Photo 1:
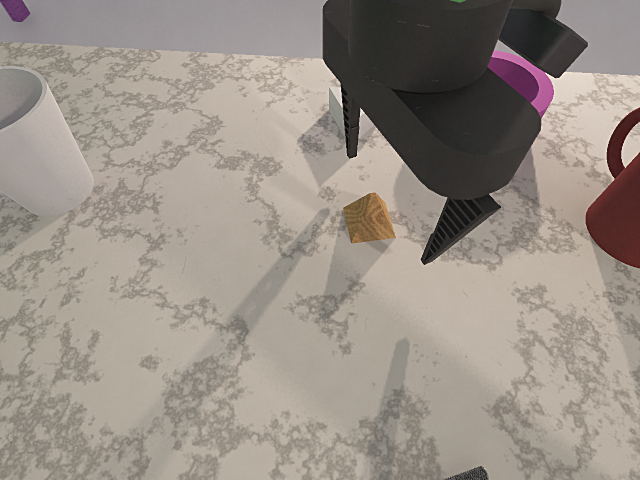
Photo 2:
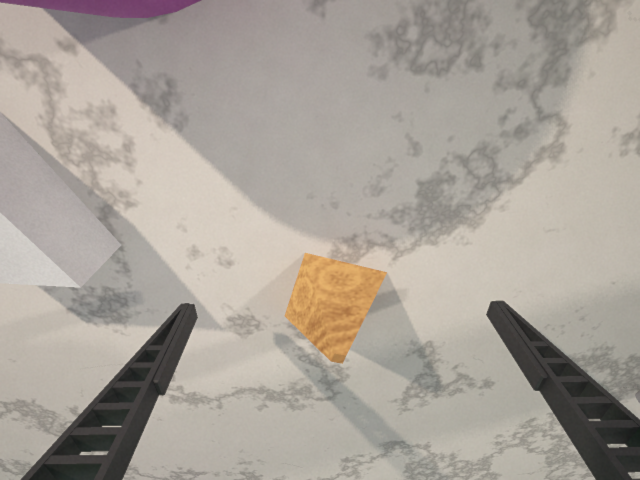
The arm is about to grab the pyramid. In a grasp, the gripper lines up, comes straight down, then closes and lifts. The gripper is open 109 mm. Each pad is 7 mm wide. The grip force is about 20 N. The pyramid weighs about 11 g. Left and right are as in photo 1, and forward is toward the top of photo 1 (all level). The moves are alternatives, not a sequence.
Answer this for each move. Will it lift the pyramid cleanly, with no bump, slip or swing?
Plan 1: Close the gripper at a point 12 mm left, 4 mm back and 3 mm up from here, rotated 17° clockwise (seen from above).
Yes
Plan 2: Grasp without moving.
No
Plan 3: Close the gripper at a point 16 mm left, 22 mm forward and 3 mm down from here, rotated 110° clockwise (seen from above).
No
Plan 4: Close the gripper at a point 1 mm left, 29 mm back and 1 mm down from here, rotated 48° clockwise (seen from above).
No
